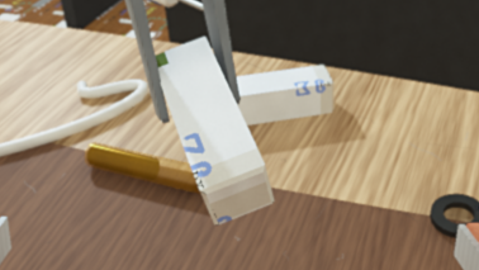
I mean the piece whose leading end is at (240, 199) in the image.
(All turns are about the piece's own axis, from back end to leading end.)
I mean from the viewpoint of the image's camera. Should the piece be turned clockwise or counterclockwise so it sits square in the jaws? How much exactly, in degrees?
Clockwise, 10°
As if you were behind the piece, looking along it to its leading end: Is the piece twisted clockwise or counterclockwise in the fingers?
Clockwise
